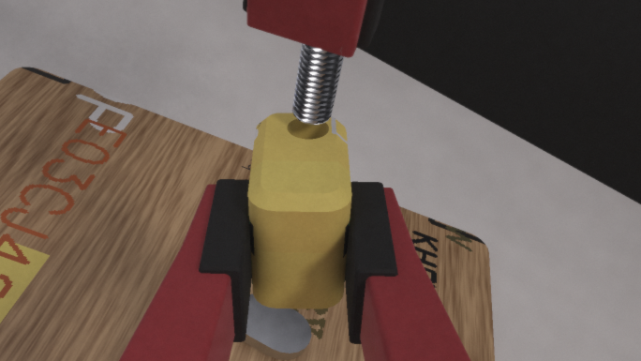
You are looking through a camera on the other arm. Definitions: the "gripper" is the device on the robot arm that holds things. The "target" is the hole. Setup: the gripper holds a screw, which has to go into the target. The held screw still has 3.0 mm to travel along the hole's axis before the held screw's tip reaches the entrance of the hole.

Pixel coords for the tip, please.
(311, 111)
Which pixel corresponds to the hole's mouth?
(308, 128)
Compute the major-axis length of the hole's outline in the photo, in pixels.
42 px
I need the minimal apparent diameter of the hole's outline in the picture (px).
22 px
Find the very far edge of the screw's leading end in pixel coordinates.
(312, 98)
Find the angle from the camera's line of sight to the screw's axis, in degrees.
47°
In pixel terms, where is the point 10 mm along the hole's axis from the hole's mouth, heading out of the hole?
(309, 81)
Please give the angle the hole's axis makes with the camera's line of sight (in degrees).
59°
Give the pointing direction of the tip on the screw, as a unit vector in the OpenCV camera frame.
[-0.13, 0.57, 0.81]
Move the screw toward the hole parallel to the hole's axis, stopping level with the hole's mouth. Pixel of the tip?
(311, 125)
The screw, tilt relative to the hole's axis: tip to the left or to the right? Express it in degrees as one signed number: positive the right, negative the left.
-6
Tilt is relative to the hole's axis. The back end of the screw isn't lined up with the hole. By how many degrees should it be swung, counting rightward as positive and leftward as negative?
-6°
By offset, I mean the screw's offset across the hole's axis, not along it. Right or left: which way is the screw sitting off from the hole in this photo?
right
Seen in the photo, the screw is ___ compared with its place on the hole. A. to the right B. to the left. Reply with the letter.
A
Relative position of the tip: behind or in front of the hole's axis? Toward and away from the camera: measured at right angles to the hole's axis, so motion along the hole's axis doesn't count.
Behind
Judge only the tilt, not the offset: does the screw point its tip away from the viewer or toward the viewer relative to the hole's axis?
Away
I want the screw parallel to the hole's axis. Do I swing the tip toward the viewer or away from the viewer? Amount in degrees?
Toward, 14°
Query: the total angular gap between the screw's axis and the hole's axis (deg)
16°
